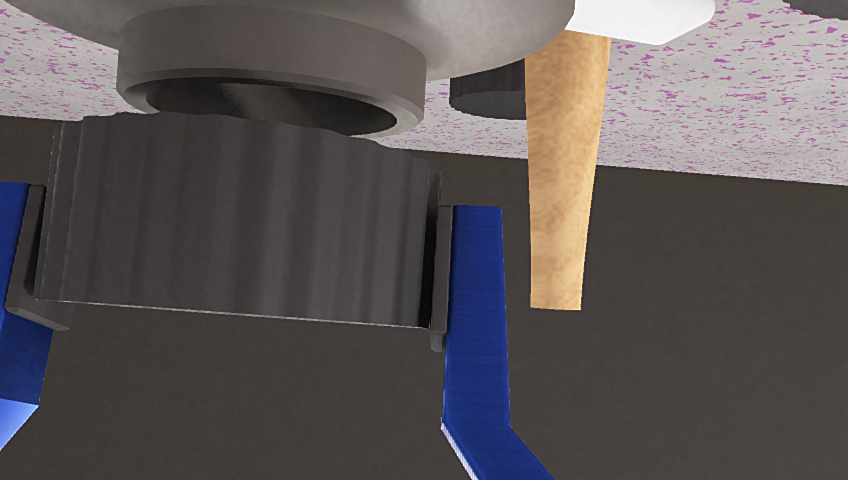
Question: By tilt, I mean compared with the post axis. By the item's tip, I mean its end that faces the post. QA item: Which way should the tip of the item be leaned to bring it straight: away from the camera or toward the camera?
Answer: The tip should be leaned 4° toward the camera.
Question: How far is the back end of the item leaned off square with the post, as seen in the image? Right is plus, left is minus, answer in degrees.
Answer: -2°
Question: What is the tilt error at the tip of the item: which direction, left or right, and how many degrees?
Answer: Right, 2°
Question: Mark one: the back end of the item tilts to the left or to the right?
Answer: left
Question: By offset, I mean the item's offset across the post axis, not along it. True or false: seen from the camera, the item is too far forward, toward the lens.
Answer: True
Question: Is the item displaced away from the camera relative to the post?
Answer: No
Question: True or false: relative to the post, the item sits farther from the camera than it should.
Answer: False
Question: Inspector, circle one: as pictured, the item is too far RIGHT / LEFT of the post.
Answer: Left
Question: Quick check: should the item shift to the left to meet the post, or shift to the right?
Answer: It should shift to the right.
